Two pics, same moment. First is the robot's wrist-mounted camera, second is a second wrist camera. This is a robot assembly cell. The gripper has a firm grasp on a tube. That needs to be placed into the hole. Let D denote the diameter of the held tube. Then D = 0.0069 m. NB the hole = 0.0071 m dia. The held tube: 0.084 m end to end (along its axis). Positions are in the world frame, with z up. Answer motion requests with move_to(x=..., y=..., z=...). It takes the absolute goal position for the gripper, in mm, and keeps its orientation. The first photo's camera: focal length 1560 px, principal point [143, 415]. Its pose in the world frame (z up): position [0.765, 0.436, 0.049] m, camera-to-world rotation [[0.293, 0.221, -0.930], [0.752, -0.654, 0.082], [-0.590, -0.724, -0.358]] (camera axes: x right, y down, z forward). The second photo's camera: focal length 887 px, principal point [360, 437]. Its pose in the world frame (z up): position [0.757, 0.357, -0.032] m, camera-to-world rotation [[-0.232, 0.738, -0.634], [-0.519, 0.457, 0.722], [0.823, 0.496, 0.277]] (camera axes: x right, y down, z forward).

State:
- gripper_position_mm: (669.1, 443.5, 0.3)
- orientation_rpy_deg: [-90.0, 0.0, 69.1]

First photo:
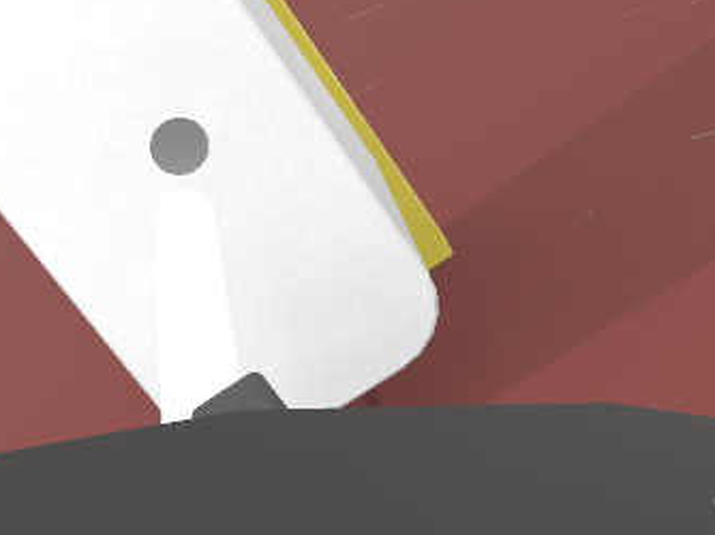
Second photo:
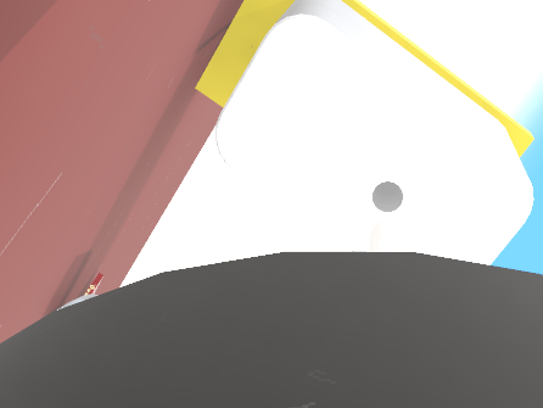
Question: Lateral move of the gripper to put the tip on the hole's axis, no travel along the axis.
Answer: move_to(x=669.1, y=443.5, z=0.3)

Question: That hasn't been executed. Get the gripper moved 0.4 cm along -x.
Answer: move_to(x=665.1, y=443.5, z=0.3)
